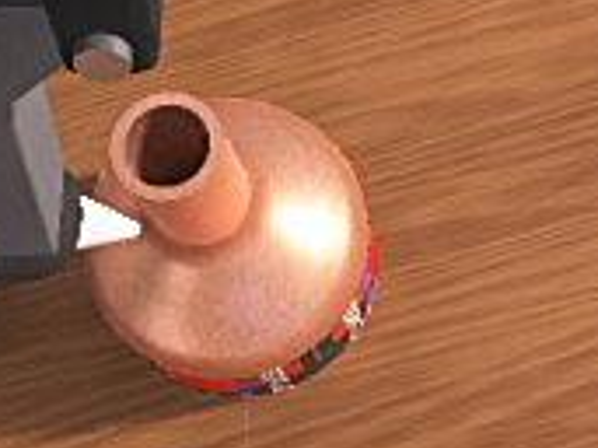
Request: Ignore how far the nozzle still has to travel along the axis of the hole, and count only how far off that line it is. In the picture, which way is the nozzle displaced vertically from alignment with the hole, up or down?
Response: Down
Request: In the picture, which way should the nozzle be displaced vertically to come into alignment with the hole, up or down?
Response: Up
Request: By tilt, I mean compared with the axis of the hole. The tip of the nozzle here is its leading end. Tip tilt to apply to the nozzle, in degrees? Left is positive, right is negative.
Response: +18°
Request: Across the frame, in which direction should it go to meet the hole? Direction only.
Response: right
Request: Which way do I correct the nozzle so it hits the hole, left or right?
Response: right
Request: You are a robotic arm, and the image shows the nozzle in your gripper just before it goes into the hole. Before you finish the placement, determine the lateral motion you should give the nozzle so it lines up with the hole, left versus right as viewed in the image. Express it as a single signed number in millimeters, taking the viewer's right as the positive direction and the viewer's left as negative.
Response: +3.4 mm
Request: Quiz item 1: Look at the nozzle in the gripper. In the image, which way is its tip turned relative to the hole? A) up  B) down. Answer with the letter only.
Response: A
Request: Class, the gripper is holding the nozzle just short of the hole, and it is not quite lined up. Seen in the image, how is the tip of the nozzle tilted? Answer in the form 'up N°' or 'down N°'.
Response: up 12°
